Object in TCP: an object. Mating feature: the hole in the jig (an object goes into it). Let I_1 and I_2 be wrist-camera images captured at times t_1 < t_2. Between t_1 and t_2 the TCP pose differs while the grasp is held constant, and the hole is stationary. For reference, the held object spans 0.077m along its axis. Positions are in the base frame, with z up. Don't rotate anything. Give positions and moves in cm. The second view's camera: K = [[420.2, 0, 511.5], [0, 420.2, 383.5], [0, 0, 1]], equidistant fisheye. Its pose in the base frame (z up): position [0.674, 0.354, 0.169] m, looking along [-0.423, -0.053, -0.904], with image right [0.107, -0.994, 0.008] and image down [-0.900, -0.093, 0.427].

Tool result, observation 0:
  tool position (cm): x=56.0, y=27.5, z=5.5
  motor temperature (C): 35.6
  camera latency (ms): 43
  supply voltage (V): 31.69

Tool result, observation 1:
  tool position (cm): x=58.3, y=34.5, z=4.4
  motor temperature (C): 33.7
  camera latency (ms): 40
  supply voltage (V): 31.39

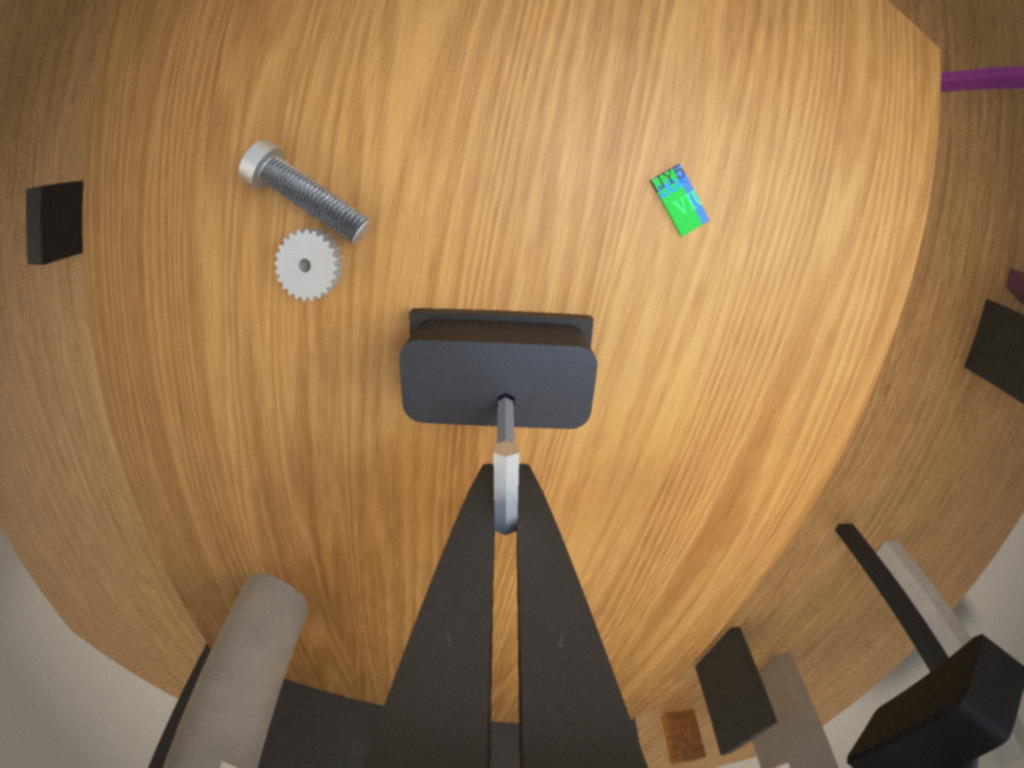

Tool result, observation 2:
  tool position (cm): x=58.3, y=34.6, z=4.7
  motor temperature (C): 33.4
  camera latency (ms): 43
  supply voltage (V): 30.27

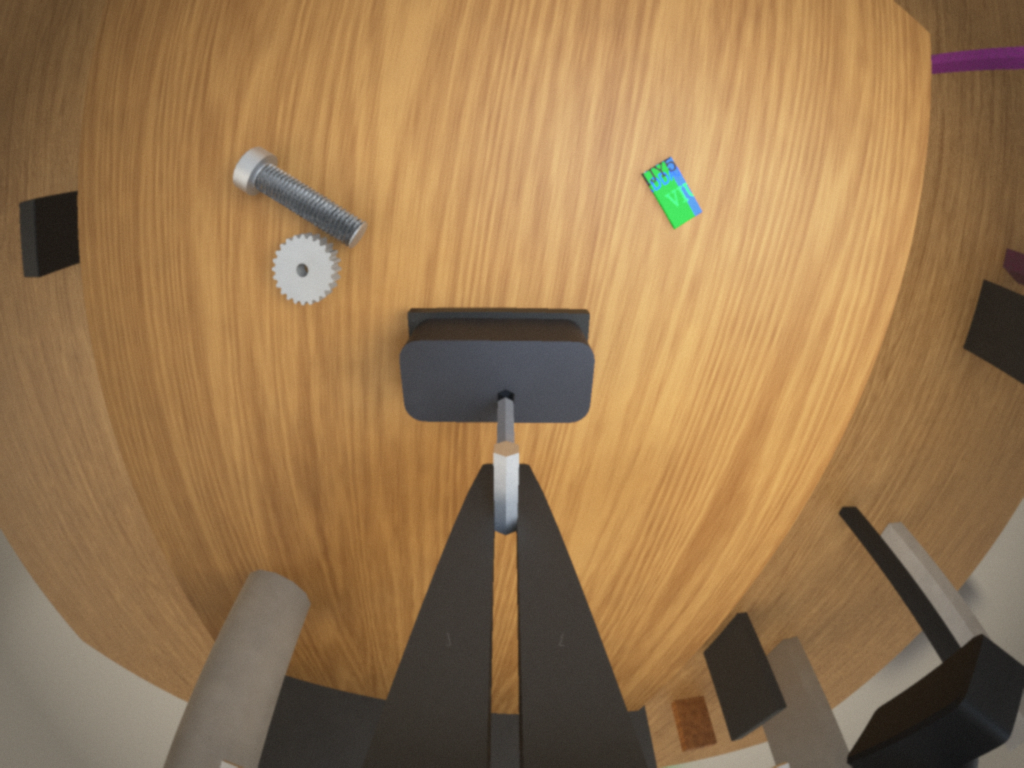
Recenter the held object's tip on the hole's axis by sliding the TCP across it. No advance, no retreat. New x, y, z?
x=58.3, y=34.6, z=4.7

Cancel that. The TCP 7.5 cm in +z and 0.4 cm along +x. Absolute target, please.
x=58.7, y=34.6, z=12.2

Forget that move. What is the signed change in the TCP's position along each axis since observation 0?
x=2.3, y=7.1, z=-0.8
